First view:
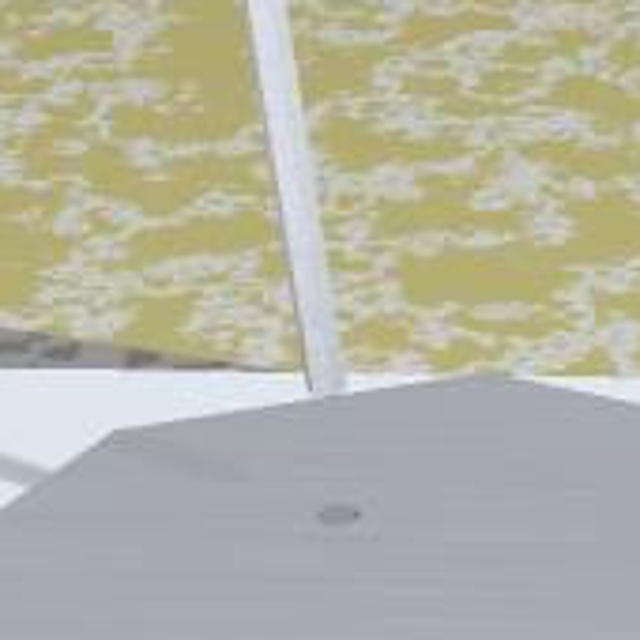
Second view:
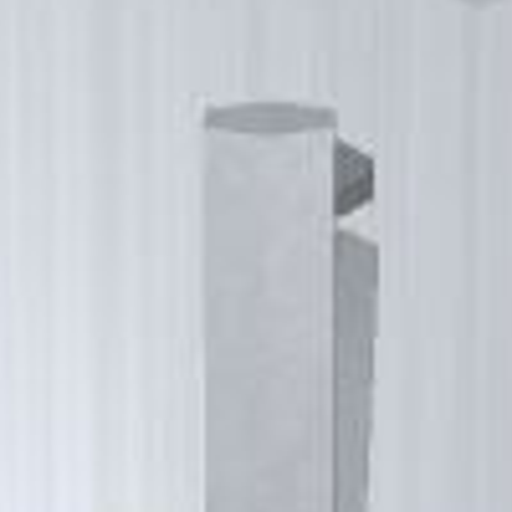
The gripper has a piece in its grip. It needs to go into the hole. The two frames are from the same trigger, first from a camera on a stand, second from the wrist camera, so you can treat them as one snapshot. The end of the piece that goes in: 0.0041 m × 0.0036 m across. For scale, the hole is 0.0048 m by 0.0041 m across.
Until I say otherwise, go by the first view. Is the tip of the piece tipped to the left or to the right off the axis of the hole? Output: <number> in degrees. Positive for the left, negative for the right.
-4

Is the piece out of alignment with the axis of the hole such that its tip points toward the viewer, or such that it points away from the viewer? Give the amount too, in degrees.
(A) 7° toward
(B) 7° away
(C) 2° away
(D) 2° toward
C

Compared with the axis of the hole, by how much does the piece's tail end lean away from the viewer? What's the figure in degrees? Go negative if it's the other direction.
-2
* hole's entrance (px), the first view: [337, 514]
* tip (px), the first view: [327, 389]
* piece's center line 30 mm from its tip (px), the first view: [282, 114]
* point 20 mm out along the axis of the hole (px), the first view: [321, 332]
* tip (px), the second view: [344, 263]
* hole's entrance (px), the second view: [338, 179]
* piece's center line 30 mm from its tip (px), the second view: [326, 460]
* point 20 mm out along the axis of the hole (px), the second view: [347, 303]
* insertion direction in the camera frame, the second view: [0.00, -0.18, 0.98]
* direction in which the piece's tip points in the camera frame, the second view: [0.05, -0.12, 0.99]
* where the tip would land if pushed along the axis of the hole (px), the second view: [338, 180]
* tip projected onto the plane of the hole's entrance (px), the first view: [338, 514]
